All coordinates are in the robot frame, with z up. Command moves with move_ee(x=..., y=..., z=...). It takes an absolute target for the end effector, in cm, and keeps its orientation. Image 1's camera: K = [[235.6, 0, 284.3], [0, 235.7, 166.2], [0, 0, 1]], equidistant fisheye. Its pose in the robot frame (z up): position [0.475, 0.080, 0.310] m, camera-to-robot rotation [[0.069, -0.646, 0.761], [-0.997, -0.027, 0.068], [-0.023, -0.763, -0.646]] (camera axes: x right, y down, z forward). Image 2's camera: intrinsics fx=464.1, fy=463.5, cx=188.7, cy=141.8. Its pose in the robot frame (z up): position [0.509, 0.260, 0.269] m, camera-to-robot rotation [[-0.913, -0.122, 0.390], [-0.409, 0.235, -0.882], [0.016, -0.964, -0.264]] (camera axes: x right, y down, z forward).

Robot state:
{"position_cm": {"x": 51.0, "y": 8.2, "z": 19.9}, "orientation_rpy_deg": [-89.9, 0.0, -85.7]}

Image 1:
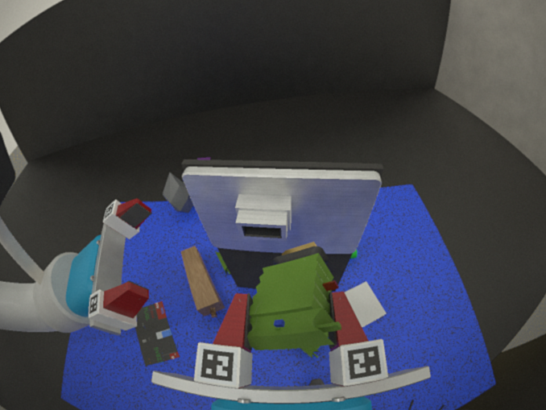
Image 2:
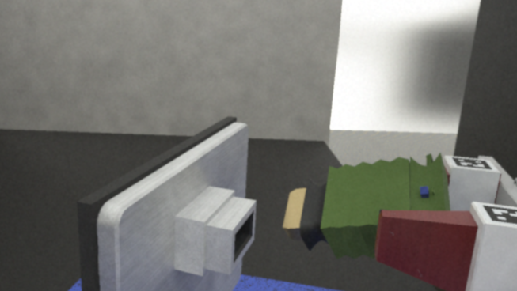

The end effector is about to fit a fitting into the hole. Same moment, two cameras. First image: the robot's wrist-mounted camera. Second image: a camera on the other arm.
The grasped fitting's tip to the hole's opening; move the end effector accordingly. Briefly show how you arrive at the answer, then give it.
Now at {"x": 51.0, "y": 8.2, "z": 19.9}
Move by {"x": 1.2, "y": 2.5, "z": -0.1}
x: 51.0 + 1.2 = 52.2
y: 8.2 + 2.5 = 10.7
z: 19.9 - 0.1 = 19.8
So: move_ee(x=52.2, y=10.7, z=19.8)

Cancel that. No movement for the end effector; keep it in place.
move_ee(x=51.0, y=8.2, z=19.9)
